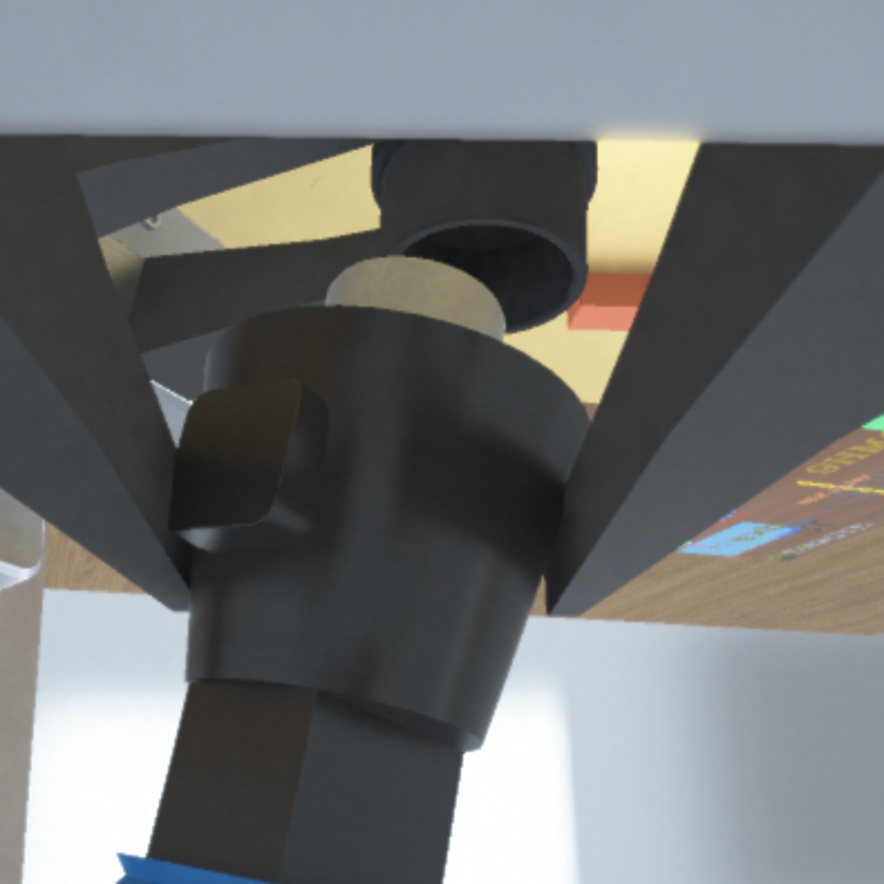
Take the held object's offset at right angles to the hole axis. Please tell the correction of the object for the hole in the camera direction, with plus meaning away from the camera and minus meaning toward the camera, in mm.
+12.9 mm
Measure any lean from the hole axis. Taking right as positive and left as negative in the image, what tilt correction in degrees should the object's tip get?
-8.0°
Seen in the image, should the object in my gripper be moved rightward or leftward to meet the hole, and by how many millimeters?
Rightward, 7.3 mm
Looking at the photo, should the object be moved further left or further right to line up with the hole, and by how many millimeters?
Further right, 7.3 mm
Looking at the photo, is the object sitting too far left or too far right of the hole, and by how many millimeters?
Too far left, 7.3 mm
